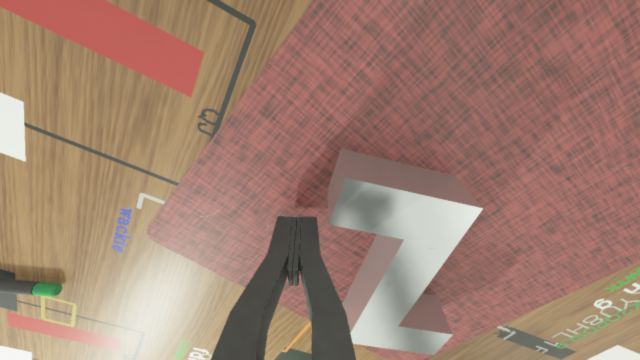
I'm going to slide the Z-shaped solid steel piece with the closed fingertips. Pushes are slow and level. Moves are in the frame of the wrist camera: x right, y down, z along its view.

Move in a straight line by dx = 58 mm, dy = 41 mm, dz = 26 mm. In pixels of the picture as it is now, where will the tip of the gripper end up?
(390, 282)

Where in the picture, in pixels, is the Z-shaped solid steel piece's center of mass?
(394, 268)

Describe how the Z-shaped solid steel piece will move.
It slides, and turns counterclockwise by about 15° (seen from above).

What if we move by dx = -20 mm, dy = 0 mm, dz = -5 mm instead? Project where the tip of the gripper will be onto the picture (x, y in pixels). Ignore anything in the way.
(259, 227)

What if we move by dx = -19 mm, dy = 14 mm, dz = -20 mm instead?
(253, 260)

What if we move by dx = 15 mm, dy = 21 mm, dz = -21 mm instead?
(325, 276)
